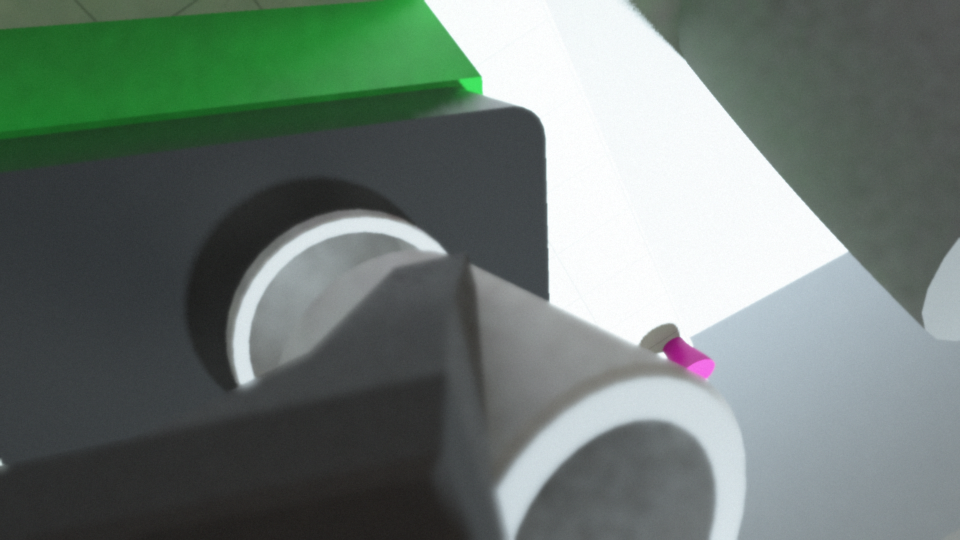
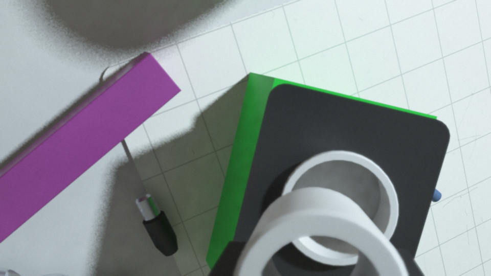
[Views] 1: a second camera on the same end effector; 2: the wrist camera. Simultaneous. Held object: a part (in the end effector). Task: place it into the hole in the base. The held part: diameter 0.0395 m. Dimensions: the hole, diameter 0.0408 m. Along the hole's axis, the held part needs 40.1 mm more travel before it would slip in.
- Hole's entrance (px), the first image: (356, 335)
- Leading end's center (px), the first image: (402, 379)
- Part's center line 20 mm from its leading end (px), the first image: (472, 433)
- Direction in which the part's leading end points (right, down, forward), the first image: [-0.52, -0.25, 0.82]
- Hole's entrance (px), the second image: (338, 209)
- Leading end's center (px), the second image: (314, 248)
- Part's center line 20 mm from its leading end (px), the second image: (316, 264)
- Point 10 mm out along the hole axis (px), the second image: (340, 216)
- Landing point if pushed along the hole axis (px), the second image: (312, 215)
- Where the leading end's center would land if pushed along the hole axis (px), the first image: (325, 295)
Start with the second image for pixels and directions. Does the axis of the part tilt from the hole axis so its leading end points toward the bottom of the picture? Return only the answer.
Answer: Yes
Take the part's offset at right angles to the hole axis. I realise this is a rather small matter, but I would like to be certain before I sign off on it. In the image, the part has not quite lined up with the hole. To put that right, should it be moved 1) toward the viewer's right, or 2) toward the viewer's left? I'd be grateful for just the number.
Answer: 1
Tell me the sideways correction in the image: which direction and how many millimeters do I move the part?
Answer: Right, 10.2 mm
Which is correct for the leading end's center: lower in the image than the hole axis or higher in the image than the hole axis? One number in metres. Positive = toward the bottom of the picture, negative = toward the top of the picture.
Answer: 0.0028
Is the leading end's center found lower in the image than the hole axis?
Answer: Yes
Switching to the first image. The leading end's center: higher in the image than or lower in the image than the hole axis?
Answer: Higher
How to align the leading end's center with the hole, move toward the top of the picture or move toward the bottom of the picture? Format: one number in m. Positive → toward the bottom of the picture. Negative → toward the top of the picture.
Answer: 0.0090
